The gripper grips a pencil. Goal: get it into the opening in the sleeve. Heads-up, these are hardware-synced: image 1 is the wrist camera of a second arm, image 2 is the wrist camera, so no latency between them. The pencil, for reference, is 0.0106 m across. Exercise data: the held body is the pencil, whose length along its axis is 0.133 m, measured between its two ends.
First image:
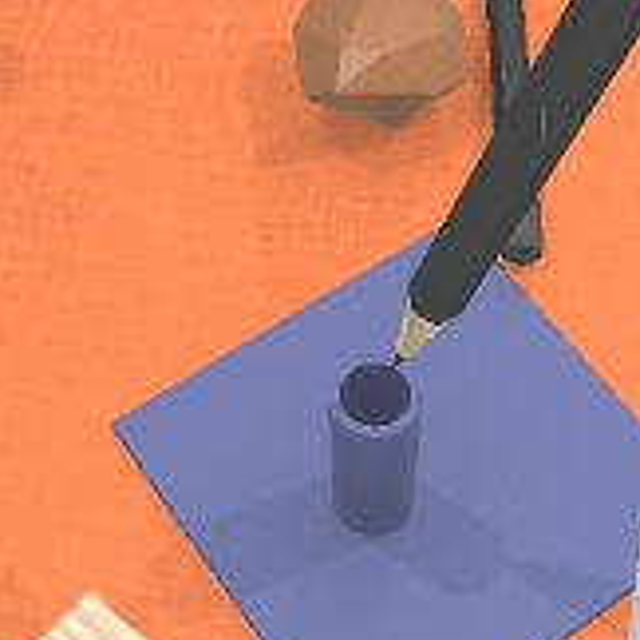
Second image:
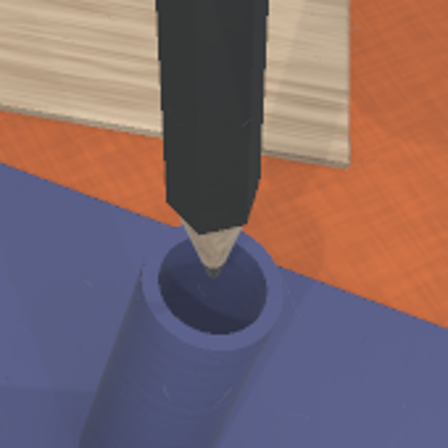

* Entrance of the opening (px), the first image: (375, 394)
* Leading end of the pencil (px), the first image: (395, 364)
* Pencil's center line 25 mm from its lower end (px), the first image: (436, 296)
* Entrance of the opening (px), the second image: (213, 284)
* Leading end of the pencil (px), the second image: (213, 274)
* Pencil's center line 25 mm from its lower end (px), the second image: (213, 186)
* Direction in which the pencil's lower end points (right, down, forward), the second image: [-0.01, 0.57, 0.82]
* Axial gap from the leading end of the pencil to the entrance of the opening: 8.2 mm
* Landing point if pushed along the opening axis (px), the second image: (198, 308)
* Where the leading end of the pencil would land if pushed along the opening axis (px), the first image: (394, 386)

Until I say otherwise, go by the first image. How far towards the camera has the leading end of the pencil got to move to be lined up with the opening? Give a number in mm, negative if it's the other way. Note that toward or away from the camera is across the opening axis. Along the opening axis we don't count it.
1.9

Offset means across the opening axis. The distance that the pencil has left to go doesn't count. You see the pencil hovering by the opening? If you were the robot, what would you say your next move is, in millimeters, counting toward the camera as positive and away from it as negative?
+1.9 mm

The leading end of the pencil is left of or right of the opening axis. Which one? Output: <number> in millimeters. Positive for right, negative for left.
3.6

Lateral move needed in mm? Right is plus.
-3.6 mm

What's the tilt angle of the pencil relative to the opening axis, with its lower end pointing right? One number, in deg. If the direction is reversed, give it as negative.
-15.8

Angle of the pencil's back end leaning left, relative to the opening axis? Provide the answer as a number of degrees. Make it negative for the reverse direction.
-15.8

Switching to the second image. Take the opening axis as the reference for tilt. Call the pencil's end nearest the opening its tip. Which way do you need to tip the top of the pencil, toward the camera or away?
away

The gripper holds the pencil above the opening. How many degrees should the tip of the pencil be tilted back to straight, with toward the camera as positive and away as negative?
+13.3°
